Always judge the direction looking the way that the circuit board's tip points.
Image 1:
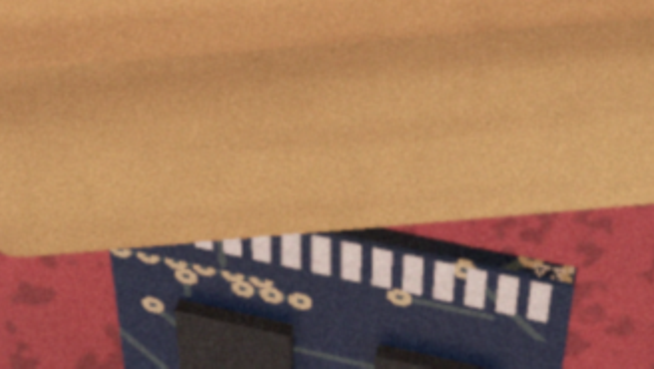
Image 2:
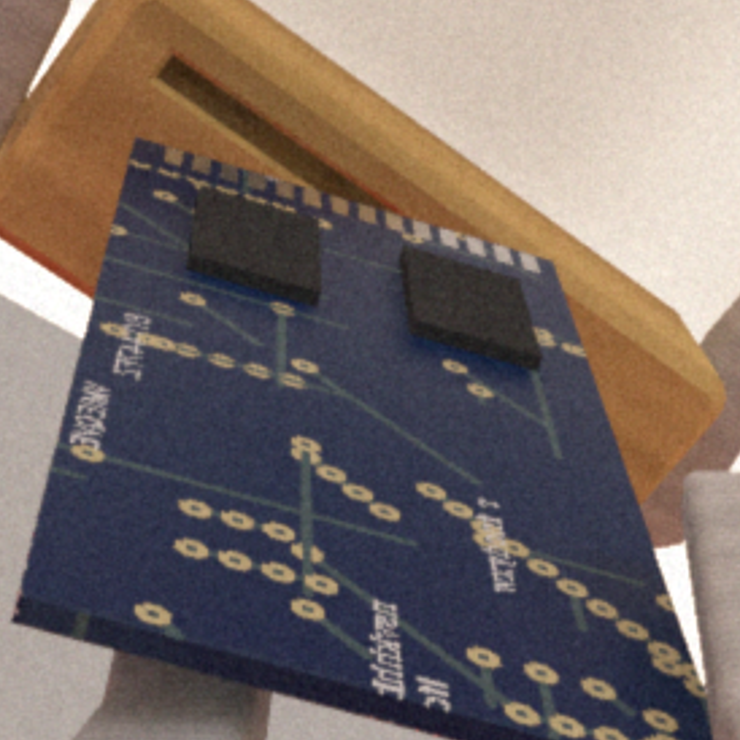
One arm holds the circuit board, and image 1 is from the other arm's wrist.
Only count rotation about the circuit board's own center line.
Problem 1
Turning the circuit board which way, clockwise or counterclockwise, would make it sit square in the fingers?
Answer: counterclockwise
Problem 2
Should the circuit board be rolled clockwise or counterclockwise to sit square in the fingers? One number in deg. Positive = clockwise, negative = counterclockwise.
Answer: -19.8
